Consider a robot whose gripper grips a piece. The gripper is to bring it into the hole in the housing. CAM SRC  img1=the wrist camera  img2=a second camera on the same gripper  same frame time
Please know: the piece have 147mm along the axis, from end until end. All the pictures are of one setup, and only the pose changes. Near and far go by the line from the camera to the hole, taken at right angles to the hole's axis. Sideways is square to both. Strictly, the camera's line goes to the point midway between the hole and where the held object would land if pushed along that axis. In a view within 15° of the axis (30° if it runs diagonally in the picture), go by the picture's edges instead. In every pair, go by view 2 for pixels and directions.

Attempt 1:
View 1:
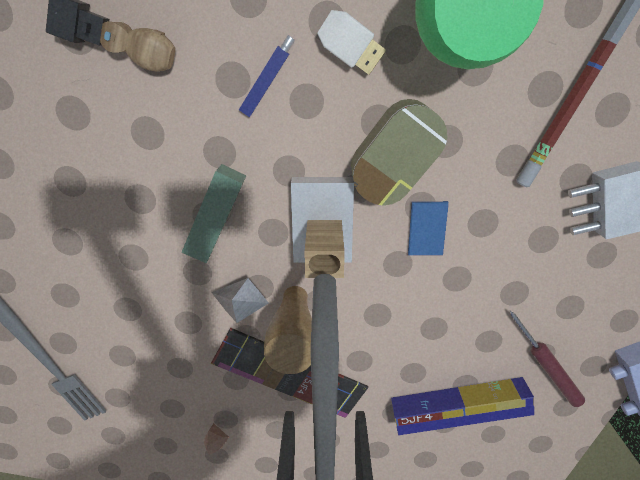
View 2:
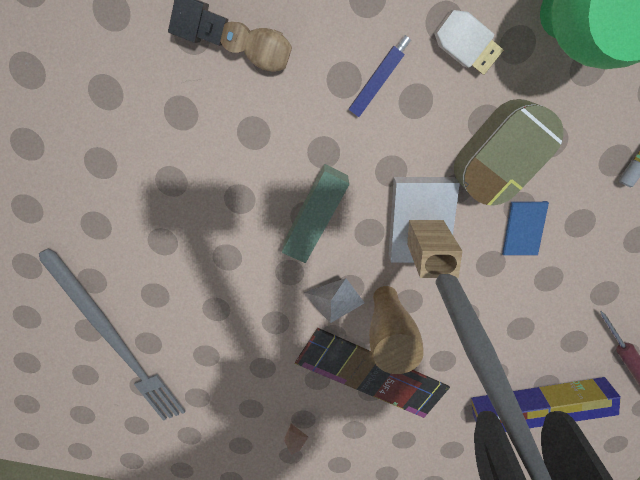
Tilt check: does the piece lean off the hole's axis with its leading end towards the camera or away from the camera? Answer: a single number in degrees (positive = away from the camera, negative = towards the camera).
0
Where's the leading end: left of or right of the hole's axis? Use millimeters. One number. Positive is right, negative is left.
-1.0
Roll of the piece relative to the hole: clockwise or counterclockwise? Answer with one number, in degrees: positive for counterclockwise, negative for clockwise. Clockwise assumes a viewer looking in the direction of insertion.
0
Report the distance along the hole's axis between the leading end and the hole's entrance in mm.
8.6 mm

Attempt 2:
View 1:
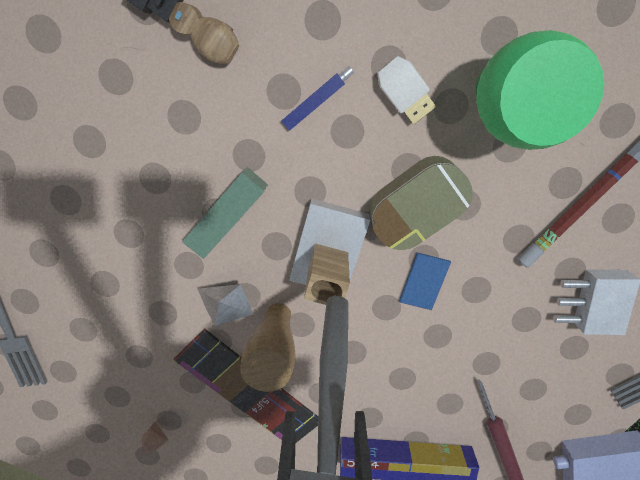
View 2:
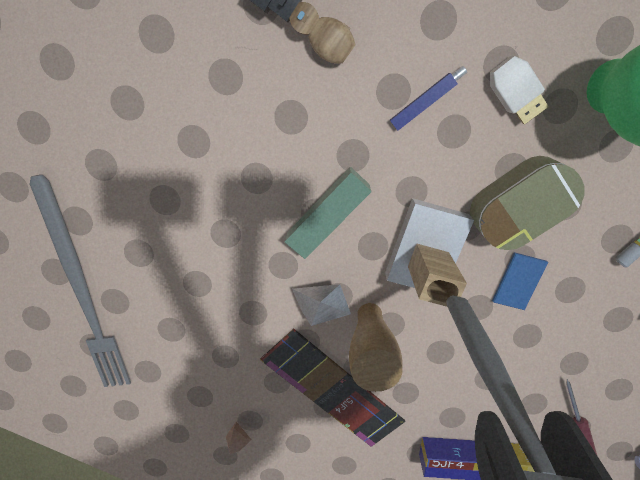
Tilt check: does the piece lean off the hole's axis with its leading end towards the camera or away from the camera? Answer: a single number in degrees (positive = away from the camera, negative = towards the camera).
+5
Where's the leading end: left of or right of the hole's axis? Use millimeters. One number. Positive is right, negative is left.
+3.8
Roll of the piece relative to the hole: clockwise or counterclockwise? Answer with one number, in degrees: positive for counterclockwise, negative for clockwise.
+9
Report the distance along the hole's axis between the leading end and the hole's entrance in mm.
4.0 mm

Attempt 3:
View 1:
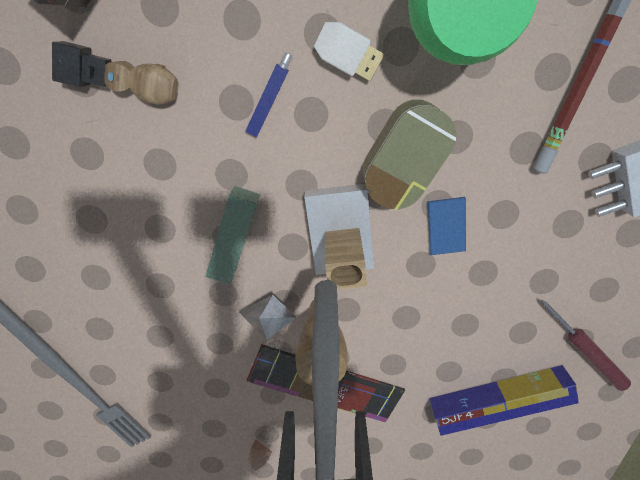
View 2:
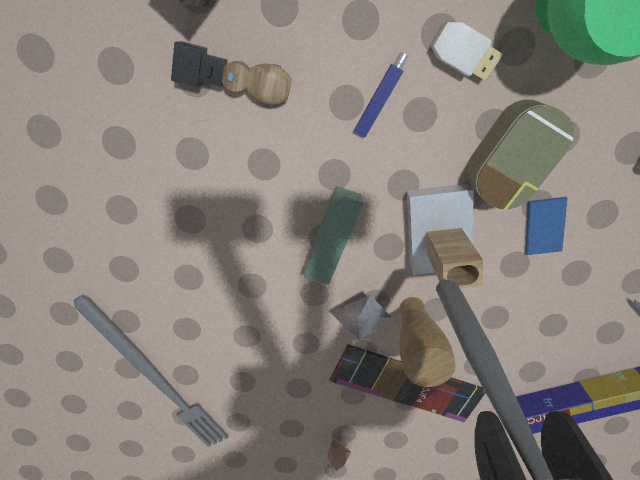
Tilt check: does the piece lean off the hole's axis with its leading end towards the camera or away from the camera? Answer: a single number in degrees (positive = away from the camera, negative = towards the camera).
+2
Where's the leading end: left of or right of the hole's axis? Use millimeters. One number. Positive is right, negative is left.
-9.4
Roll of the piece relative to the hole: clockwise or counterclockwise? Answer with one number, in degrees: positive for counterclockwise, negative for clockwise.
0
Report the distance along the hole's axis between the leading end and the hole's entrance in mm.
5.9 mm

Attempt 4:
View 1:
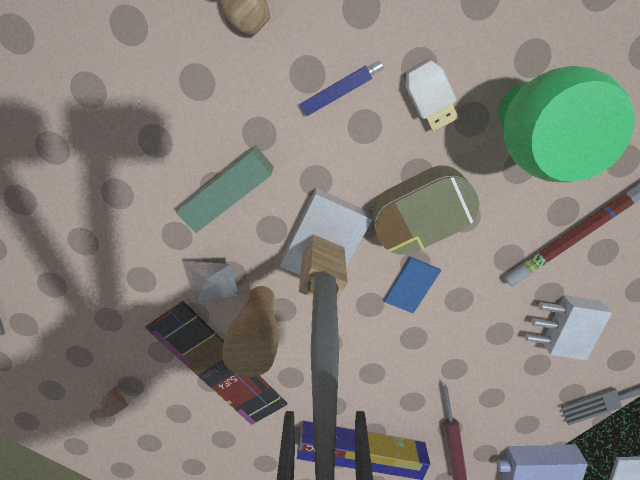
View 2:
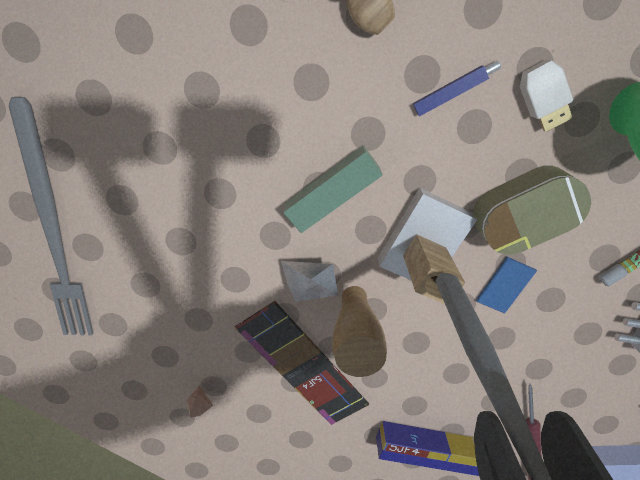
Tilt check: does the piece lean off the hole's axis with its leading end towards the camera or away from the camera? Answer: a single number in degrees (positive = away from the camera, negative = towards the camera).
0
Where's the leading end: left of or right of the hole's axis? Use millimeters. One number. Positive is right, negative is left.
+4.2
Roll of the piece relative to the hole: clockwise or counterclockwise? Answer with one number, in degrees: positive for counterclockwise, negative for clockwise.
+25
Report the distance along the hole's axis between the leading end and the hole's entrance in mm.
2.2 mm

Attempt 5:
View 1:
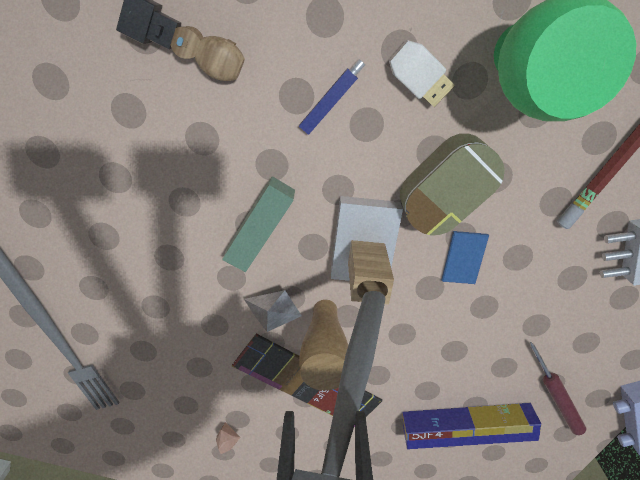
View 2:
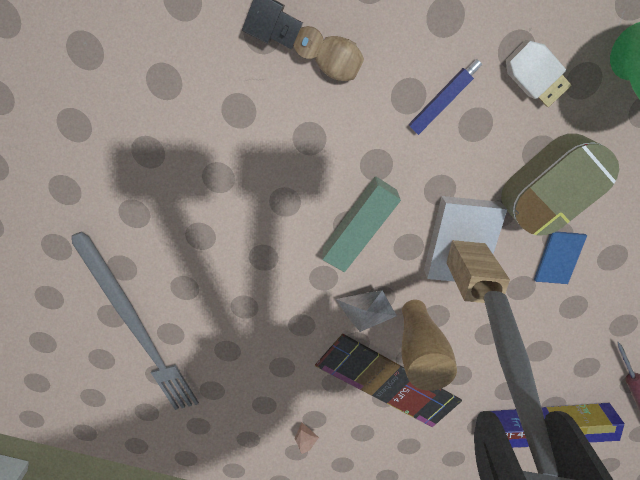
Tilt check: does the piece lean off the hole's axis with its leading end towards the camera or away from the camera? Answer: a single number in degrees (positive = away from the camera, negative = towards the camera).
+13
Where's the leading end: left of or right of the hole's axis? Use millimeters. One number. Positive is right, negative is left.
+2.1
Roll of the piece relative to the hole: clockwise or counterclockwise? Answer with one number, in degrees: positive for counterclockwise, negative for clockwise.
+6
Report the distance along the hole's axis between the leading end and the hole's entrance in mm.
8.4 mm

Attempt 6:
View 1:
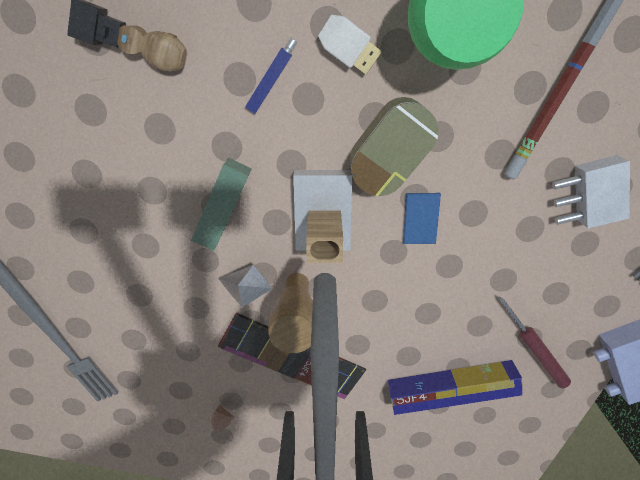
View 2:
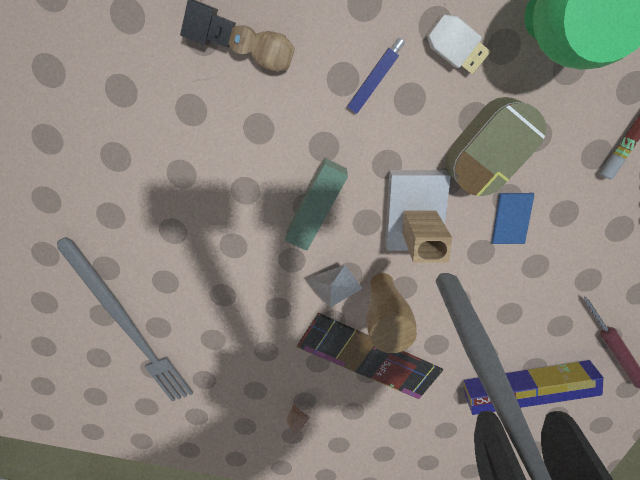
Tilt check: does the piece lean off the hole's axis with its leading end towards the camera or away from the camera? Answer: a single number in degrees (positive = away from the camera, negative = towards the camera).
0
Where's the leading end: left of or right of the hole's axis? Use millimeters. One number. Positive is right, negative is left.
0.0
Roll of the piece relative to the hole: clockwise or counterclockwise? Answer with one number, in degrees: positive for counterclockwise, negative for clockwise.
0
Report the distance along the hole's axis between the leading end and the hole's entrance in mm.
27.9 mm
